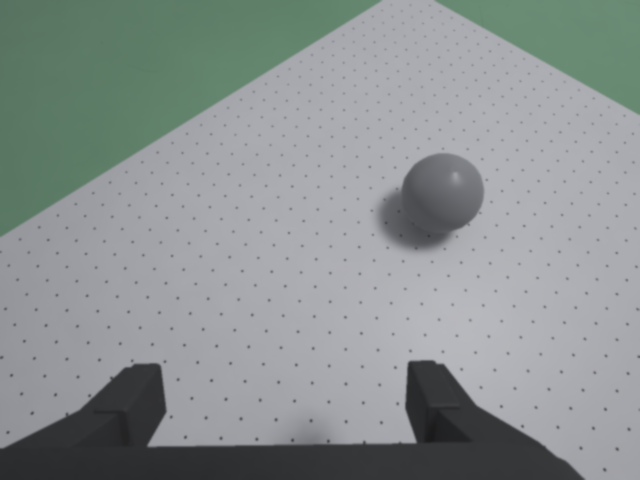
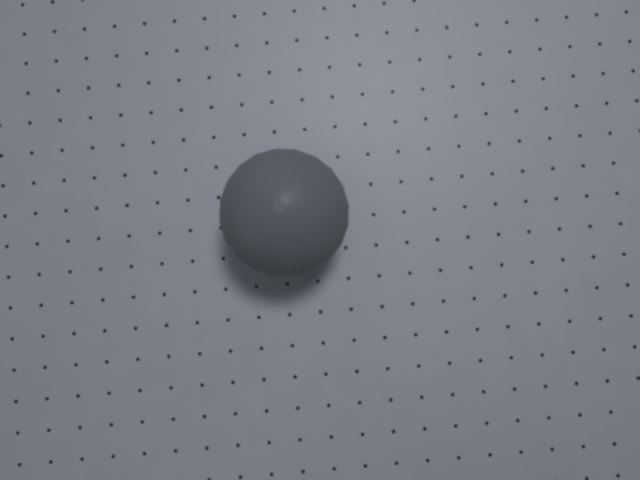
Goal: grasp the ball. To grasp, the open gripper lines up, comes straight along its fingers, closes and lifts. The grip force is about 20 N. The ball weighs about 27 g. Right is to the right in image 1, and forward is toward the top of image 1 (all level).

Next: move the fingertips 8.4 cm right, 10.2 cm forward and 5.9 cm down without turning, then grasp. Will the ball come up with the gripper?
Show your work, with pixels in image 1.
Open fingertips: (384, 204) and (511, 203)
Their height above the table: 1.6 cm
Way in: clear.
The fingers overlap it by 2.5 cm from their tips.
Width at the pads: 4.3 cm
Once gripped, the pads press on it head-on.
Weight: about 27 g
Center of mass: (441, 193)
The pads can hold that.
Answer: Yes.
